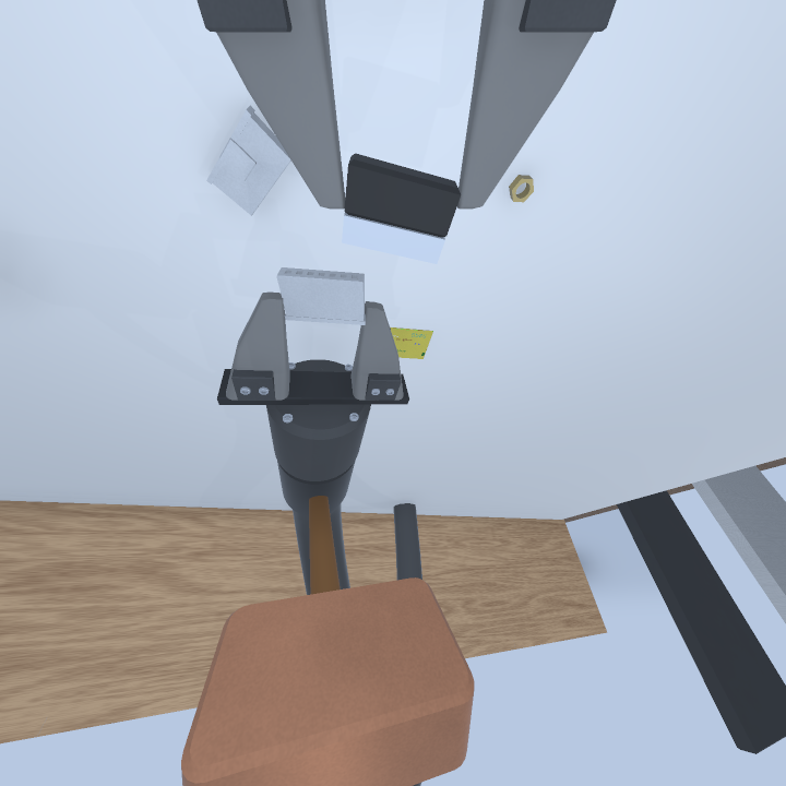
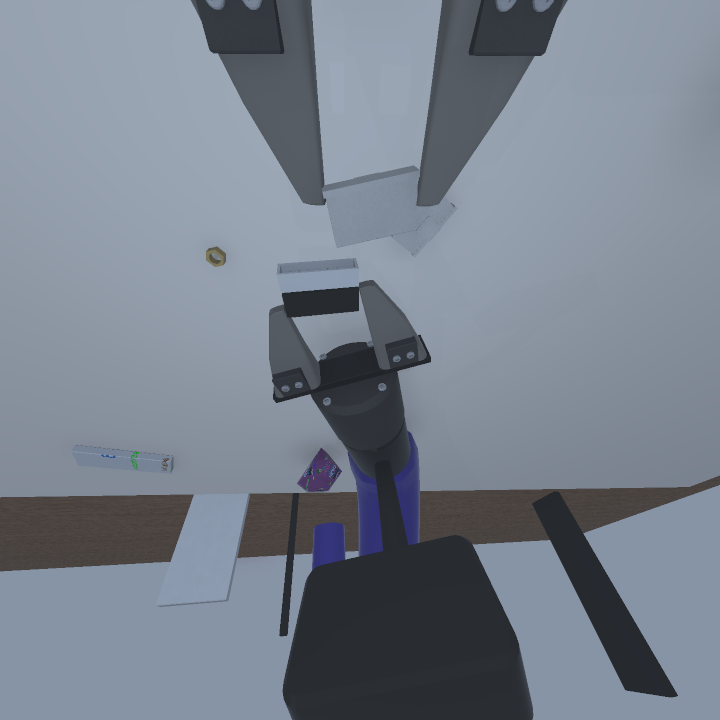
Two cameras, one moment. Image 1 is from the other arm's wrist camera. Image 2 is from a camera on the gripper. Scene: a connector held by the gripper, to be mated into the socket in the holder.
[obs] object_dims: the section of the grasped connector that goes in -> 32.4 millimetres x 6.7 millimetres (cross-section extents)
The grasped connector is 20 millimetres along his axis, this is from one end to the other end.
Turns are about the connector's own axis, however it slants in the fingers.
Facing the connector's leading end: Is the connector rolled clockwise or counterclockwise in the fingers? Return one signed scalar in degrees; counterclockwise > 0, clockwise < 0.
-11
